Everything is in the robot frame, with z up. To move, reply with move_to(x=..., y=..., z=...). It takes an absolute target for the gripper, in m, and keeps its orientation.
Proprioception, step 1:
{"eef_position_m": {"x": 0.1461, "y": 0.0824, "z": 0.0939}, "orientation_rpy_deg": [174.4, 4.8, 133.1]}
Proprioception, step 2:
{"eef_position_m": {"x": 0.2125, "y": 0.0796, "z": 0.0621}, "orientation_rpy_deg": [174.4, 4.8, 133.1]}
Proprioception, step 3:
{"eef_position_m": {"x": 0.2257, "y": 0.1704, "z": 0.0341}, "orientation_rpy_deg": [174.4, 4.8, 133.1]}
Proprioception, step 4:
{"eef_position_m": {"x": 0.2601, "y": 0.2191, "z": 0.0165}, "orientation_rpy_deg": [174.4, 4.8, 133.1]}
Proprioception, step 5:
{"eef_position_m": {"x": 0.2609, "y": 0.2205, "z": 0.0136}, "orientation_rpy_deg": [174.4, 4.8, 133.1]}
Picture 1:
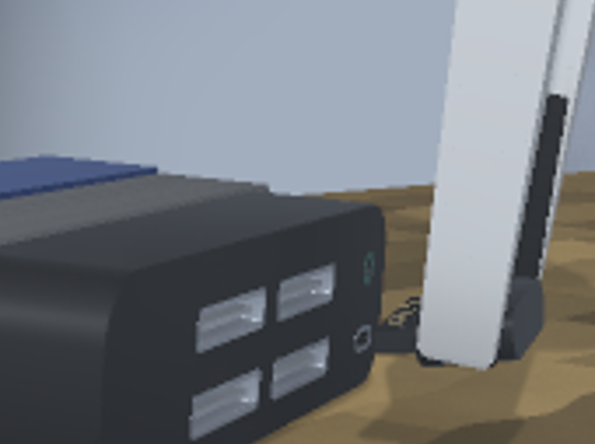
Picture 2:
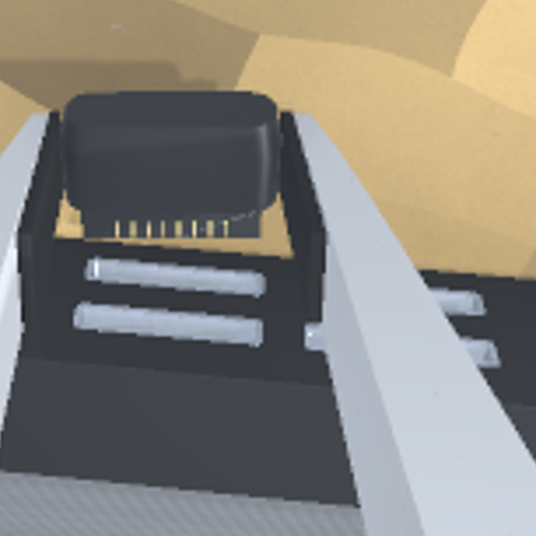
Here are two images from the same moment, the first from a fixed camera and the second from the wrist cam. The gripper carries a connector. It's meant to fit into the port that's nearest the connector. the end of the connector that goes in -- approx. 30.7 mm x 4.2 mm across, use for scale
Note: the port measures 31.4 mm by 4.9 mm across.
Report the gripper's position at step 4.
{"x": 0.2601, "y": 0.2191, "z": 0.0165}
